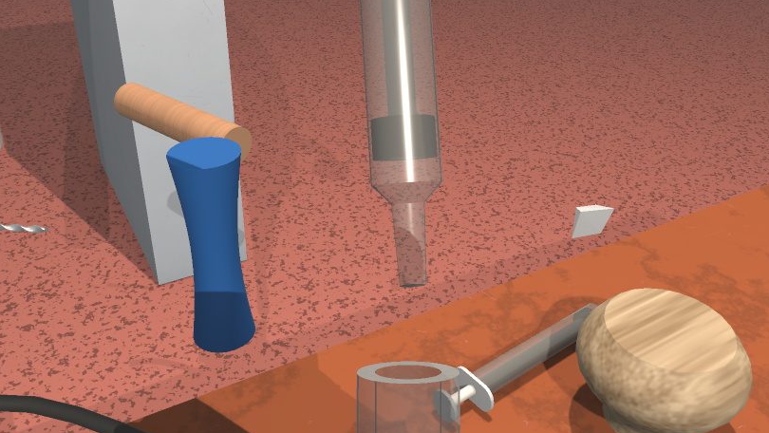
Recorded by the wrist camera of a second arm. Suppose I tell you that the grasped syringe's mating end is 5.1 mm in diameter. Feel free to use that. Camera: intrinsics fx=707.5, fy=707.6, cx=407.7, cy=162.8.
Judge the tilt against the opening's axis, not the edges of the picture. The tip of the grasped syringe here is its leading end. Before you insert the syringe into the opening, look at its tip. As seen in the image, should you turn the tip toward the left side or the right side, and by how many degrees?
The left side, 4 degrees

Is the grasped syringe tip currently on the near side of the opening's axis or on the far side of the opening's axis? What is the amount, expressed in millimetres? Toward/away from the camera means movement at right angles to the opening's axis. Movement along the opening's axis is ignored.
far side, 10 mm

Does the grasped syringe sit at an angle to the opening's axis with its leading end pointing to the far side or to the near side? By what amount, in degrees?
far side, 1°

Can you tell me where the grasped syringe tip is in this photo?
(413, 285)

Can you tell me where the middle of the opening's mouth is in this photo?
(408, 371)

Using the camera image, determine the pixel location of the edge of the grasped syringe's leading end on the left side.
(399, 286)

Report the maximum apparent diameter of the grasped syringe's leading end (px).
27 px

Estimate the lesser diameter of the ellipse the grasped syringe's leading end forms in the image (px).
3 px

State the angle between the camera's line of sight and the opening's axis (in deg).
78°

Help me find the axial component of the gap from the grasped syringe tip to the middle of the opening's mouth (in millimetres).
10 mm

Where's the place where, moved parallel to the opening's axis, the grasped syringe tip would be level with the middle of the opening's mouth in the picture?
(413, 356)
